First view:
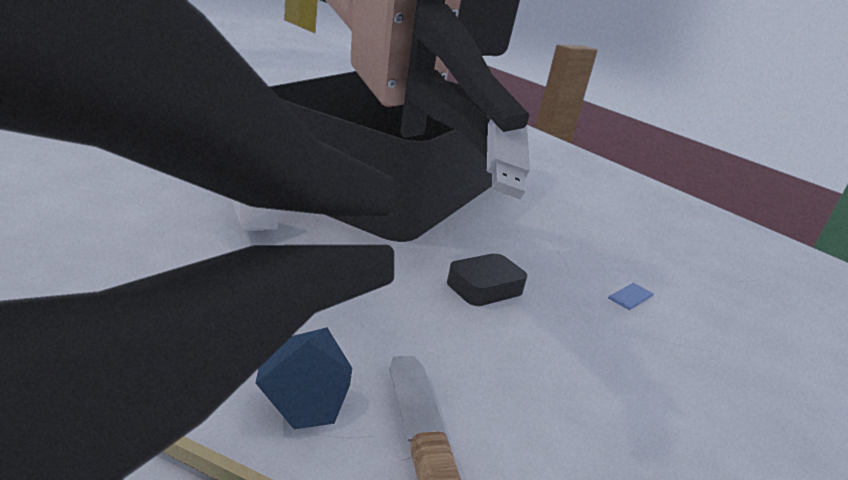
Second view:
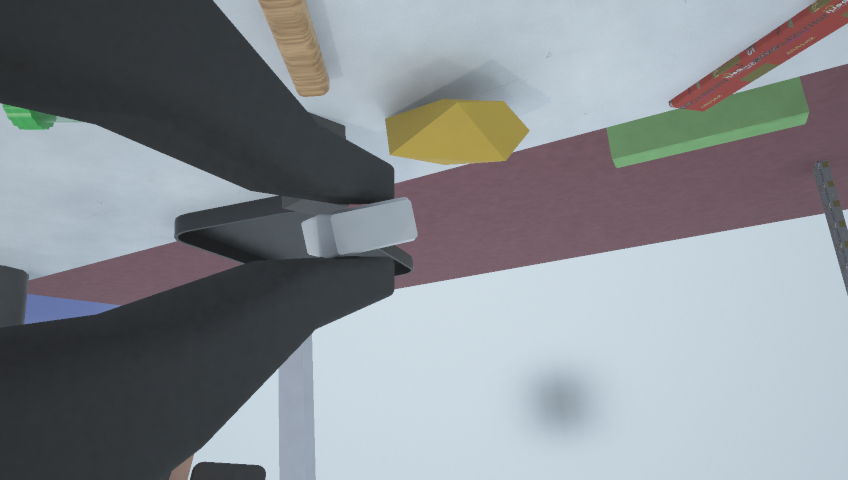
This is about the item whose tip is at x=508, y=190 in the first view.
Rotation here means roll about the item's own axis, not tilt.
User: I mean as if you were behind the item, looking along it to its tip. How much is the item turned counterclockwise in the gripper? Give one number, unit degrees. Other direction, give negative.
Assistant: 12
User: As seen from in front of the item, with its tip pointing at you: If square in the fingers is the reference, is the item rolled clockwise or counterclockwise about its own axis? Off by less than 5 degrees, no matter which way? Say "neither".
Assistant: clockwise
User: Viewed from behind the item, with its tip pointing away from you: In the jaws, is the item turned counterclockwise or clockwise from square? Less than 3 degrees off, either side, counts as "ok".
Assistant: counterclockwise
